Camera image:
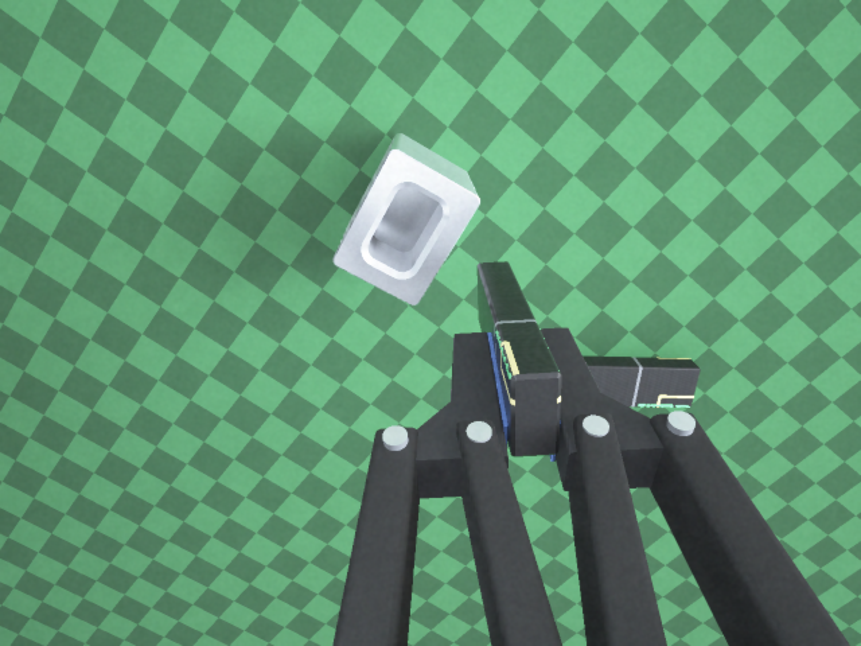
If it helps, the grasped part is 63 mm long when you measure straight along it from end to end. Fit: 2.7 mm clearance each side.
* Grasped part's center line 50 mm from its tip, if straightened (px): (523, 381)
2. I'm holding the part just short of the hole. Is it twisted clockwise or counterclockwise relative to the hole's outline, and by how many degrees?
Counterclockwise, 33 degrees.
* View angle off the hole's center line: 15°
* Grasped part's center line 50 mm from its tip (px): (523, 381)
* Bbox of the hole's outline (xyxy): [367, 187, 442, 274]
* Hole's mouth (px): (404, 232)
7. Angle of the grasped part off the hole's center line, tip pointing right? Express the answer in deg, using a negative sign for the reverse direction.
0
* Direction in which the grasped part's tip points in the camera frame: [0.00, -0.40, 0.92]
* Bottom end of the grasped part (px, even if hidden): (493, 291)
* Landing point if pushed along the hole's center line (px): (491, 286)
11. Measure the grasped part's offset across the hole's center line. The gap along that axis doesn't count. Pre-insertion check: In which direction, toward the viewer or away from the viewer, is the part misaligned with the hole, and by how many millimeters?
Away from the viewer, 20.1 mm
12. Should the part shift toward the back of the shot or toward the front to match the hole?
Toward the front
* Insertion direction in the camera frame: [0.00, -0.40, 0.92]
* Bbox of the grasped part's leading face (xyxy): [479, 263, 506, 318]
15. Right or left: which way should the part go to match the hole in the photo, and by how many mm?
Left, 21.6 mm
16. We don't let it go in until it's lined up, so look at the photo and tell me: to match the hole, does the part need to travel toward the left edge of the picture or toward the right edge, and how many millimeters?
Toward the left edge, 21.6 mm
